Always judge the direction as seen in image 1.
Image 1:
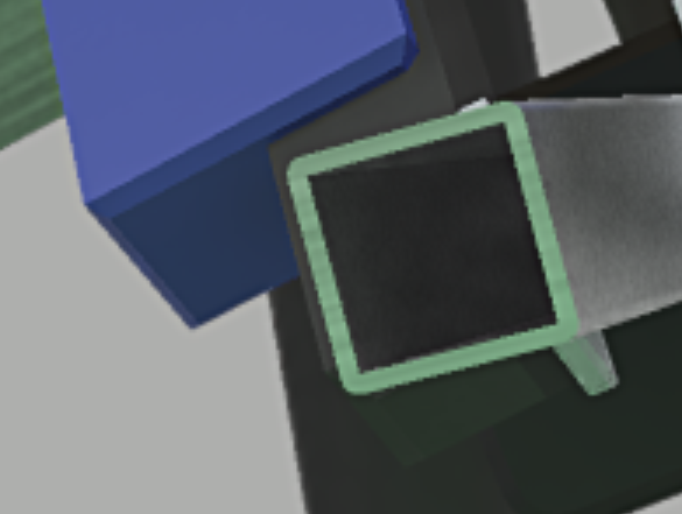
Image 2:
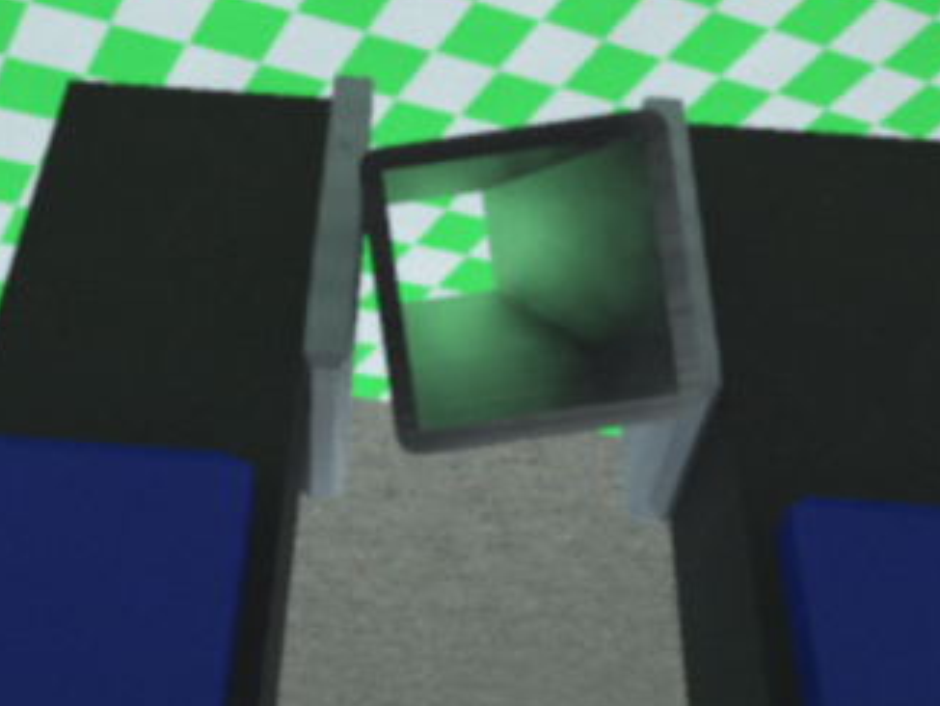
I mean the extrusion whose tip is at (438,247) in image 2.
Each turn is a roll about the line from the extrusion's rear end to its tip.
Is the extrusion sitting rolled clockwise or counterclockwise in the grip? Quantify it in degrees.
Clockwise, 12°
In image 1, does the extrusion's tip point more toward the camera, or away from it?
Toward
